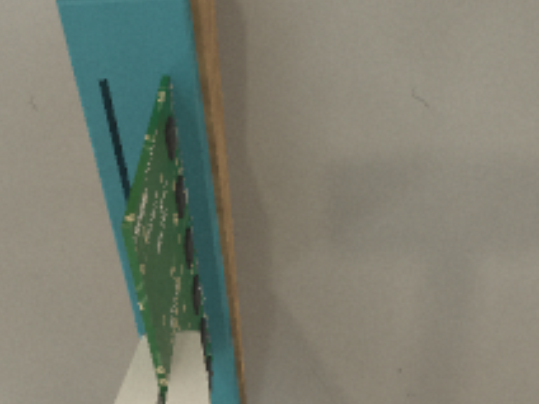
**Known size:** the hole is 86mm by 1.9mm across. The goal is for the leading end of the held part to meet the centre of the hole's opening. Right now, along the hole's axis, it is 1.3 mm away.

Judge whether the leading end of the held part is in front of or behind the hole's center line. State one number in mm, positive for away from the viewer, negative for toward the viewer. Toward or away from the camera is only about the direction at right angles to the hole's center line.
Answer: -4.8

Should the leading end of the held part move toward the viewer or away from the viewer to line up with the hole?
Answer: away

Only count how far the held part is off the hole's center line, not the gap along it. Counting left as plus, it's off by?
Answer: -12.9 mm

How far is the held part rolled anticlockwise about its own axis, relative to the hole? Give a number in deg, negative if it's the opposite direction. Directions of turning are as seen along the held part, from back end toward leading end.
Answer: 0.0

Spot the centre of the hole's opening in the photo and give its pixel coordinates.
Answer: (138, 241)

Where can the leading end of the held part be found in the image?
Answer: (191, 239)

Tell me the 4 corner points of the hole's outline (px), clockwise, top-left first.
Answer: (99, 87), (108, 86), (166, 354), (160, 355)

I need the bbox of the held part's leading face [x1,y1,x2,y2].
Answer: [163, 83, 212, 353]

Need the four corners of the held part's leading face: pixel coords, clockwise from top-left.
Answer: (163, 84), (171, 83), (212, 352), (206, 353)

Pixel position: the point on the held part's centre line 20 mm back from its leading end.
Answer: (185, 291)

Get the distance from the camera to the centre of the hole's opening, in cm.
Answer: 17.4 cm

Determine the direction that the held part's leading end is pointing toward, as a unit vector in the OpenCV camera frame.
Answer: [-0.01, -0.64, 0.77]

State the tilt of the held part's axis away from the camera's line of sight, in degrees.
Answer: 36.6

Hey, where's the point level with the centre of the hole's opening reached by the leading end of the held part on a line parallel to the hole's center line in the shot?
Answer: (192, 236)
